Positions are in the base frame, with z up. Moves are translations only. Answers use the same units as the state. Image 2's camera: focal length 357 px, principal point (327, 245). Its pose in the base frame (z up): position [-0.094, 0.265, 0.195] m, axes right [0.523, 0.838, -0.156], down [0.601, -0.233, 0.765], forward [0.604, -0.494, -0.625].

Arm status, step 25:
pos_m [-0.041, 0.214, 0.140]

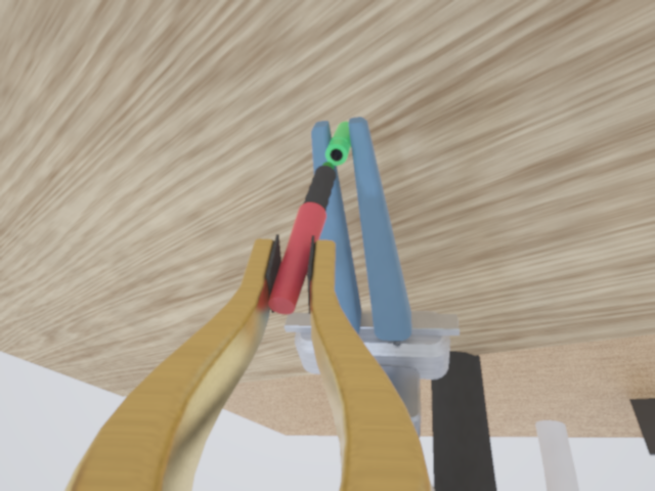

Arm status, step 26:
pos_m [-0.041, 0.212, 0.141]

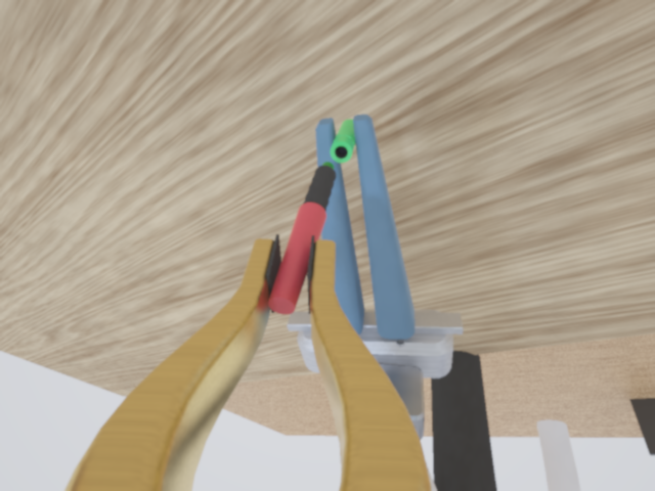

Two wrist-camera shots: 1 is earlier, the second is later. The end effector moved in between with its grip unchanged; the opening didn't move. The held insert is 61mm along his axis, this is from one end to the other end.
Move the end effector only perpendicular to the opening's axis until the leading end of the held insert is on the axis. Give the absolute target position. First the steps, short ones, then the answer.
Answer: Now at [-0.041, 0.212, 0.141]
Move by [0.001, 0.003, 0.000]
x: -0.041 + 0.001 = -0.040
y: 0.212 + 0.003 = 0.215
z: 0.141 + 0.000 = 0.141
Answer: [-0.040, 0.215, 0.141]
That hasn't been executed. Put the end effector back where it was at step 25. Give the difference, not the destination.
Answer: [0.000, 0.002, -0.001]
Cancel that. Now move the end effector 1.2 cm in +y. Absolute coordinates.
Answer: [-0.041, 0.224, 0.141]
